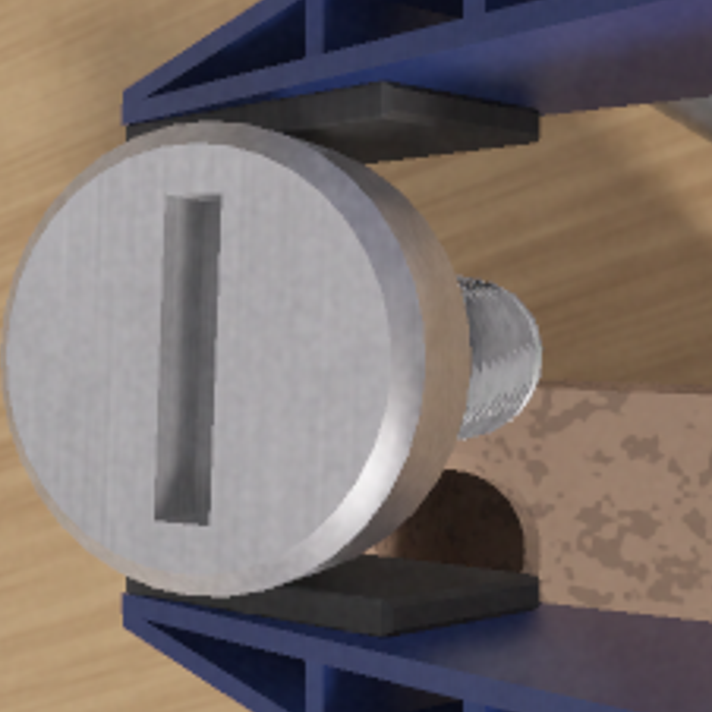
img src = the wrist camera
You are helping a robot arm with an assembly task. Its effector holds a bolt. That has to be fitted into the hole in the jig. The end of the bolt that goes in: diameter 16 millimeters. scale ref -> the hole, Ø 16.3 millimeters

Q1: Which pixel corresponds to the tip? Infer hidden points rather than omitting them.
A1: (465,357)
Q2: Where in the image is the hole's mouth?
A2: (444,548)
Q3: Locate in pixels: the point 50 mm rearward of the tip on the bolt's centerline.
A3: (252,358)
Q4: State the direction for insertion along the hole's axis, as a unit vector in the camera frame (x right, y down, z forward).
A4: [0.37, 0.00, 0.93]
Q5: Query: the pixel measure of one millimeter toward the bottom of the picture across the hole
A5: 9.5
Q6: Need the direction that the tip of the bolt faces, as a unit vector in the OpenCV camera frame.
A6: [0.43, 0.00, 0.90]
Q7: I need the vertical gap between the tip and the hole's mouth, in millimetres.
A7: 9.0 mm
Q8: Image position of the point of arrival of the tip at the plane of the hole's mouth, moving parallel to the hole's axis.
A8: (485,357)
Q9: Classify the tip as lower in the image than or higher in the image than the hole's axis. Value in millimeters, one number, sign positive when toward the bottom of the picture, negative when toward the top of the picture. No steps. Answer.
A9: -20.0
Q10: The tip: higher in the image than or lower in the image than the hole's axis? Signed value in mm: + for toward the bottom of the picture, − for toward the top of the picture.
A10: -20.0
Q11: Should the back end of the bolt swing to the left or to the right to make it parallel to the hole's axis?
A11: right
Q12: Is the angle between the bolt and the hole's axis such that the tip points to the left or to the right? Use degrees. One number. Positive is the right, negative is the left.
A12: 3.7
